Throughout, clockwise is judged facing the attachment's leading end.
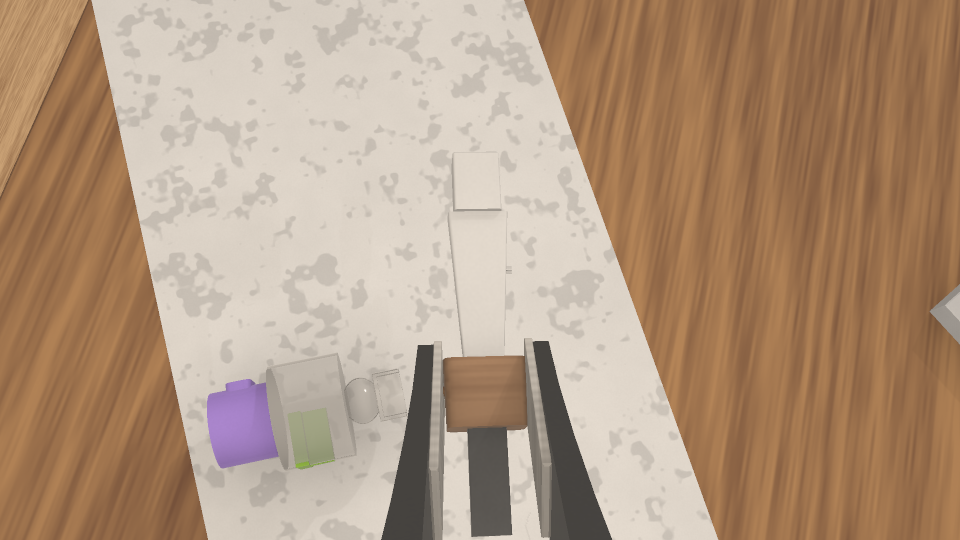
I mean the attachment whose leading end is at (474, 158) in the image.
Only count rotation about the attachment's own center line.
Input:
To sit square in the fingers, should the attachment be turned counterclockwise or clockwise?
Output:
clockwise
